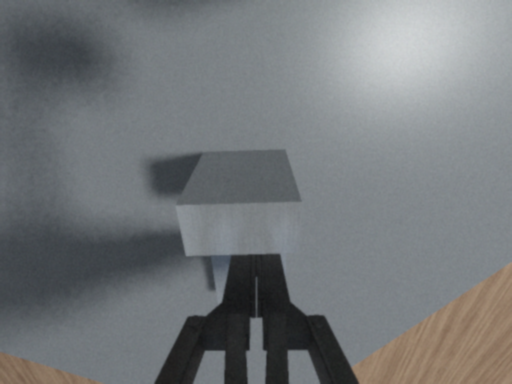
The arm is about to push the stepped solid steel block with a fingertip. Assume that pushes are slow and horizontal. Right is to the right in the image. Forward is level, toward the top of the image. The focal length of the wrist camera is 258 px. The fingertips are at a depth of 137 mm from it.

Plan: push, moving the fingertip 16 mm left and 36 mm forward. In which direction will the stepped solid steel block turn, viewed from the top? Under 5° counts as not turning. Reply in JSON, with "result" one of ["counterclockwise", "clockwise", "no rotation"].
{"result": "no rotation"}

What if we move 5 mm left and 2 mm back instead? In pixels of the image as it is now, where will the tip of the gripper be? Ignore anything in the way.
[247, 257]

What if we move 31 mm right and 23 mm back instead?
[309, 285]

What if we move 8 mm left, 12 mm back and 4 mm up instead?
[240, 275]

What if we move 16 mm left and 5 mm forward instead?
[226, 246]

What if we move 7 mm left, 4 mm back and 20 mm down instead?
[244, 237]

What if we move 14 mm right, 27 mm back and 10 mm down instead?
[278, 275]
